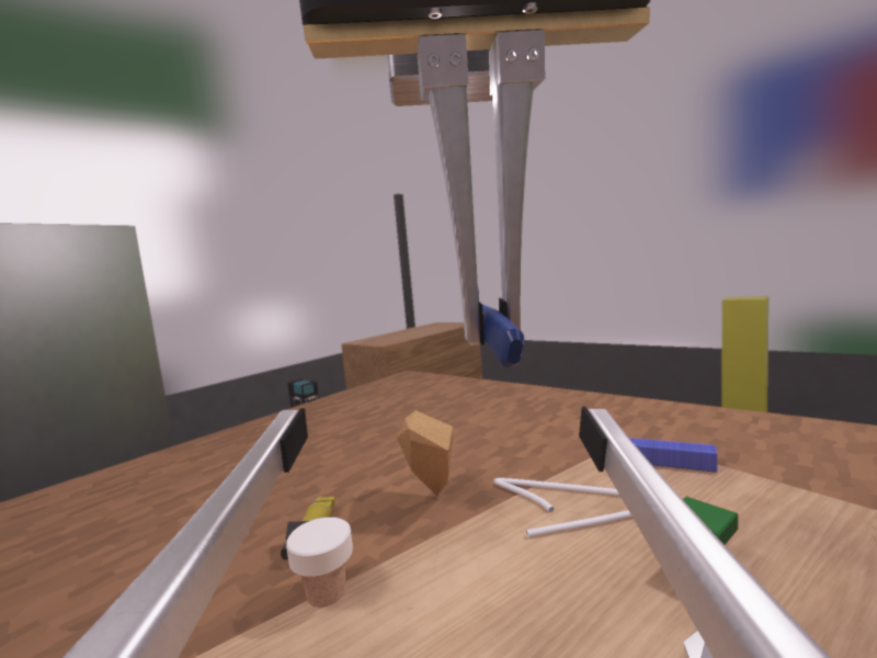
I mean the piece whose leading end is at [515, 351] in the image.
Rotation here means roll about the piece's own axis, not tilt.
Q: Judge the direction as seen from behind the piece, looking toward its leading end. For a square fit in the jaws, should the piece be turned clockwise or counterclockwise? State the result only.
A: Clockwise
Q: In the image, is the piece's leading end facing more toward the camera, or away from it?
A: Toward
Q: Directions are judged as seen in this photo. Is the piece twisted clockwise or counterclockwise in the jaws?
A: Clockwise
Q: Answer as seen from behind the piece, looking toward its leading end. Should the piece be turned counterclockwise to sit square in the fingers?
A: No
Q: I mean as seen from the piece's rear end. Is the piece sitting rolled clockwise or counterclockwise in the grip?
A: Counterclockwise
